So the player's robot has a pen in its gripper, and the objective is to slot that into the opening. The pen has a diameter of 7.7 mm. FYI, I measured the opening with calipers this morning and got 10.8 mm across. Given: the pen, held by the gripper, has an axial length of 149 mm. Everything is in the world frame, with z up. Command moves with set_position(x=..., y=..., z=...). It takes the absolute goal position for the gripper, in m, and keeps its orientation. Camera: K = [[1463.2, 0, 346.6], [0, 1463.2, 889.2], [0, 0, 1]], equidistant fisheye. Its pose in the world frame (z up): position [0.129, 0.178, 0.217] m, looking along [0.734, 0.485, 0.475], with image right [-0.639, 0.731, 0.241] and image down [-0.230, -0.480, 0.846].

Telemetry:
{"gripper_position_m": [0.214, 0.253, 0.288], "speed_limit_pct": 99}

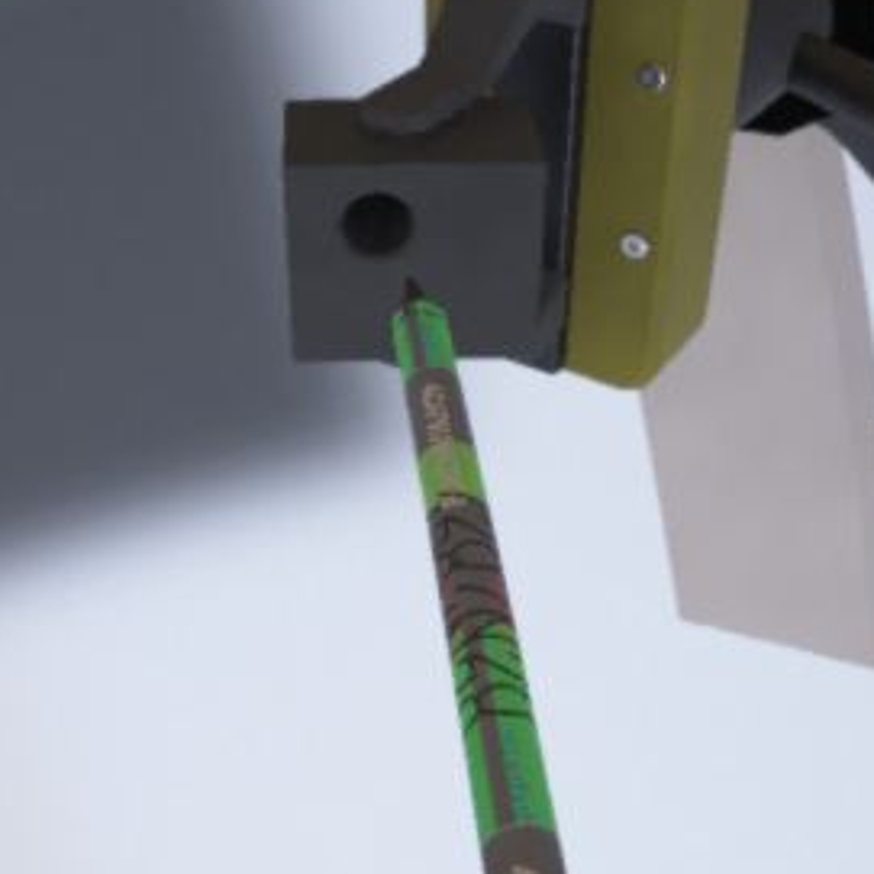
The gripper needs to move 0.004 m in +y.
set_position(x=0.214, y=0.257, z=0.288)
